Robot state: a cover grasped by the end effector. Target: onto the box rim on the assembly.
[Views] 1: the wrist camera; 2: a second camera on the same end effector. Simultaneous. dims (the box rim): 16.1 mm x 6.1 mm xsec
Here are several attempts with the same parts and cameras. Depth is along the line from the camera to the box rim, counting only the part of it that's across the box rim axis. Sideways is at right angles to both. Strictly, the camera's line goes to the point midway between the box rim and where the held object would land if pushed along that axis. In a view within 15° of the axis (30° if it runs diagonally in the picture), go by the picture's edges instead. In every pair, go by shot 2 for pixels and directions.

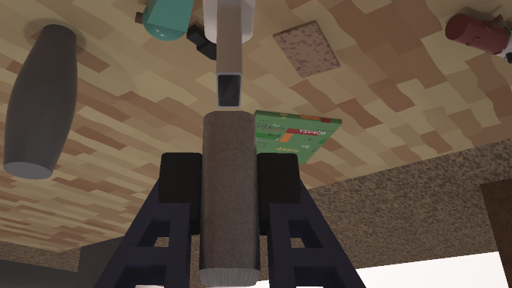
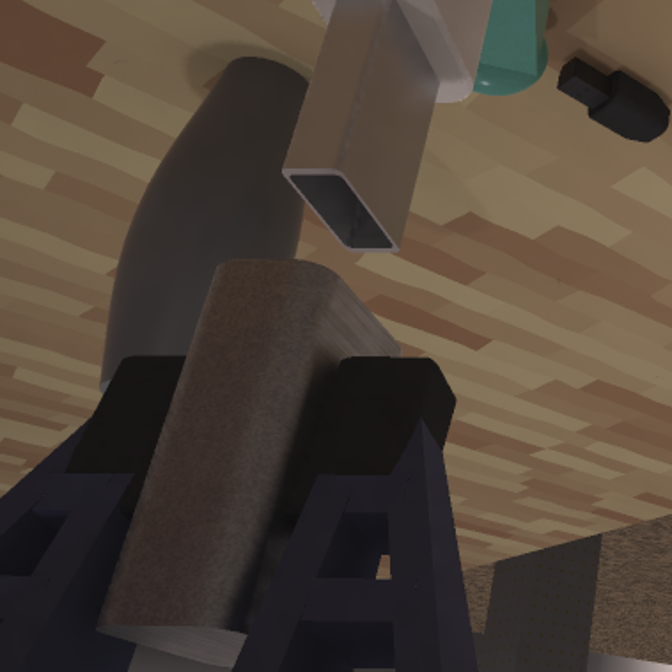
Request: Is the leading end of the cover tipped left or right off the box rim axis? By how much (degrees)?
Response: 0°

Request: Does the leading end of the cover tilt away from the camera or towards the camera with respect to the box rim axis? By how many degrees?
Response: 0°

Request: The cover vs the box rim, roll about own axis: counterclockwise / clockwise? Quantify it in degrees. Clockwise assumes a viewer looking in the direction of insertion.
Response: 0°
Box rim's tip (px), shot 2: (344, 213)

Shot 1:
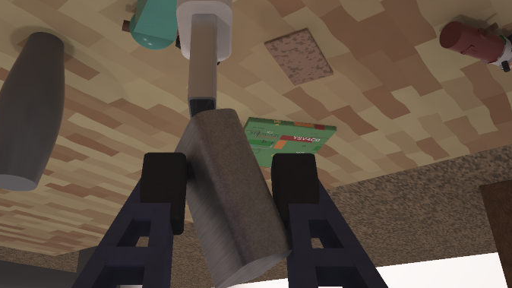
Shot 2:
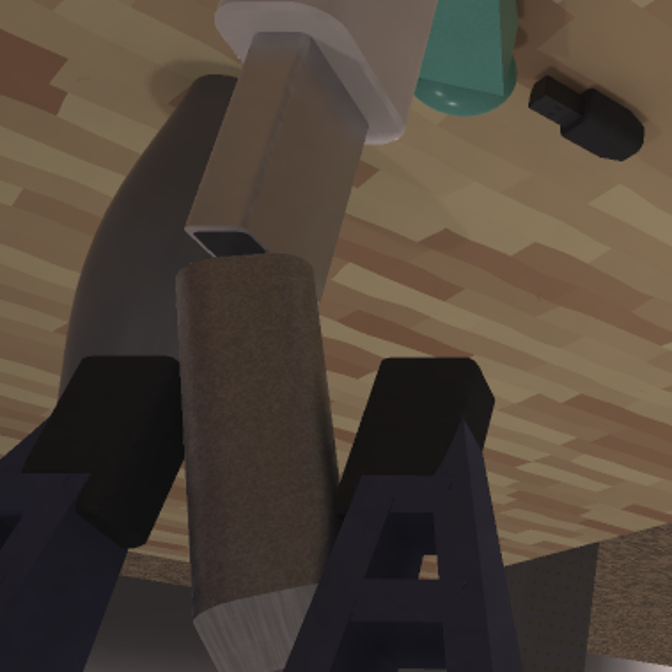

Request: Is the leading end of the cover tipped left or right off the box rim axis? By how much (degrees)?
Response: Left, 16°

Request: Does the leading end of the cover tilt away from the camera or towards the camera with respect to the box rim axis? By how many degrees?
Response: Away, 11°

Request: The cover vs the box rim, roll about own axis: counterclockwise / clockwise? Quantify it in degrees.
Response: Clockwise, 21°
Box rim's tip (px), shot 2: (256, 269)

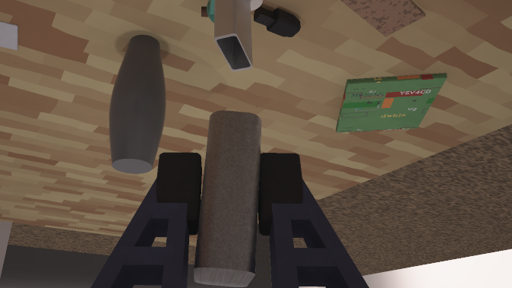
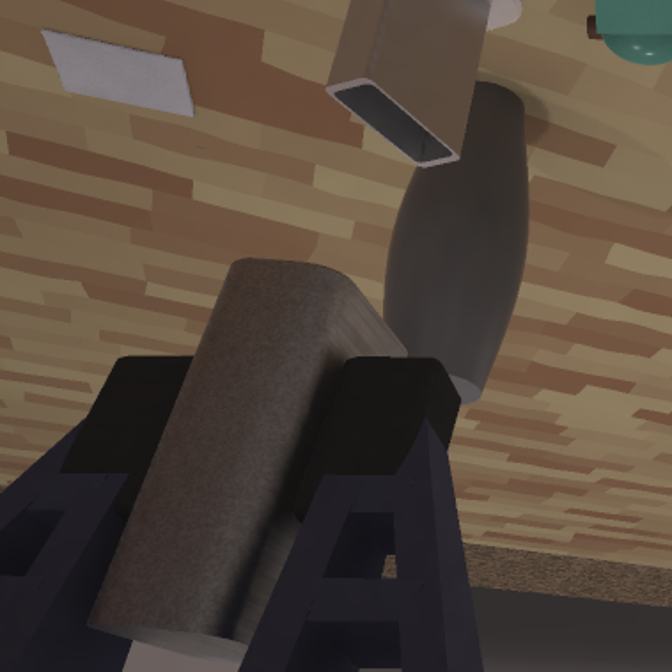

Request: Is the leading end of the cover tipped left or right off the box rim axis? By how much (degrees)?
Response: Right, 4°

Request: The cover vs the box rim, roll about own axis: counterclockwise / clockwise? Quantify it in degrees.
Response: Clockwise, 22°
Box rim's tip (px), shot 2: (395, 125)
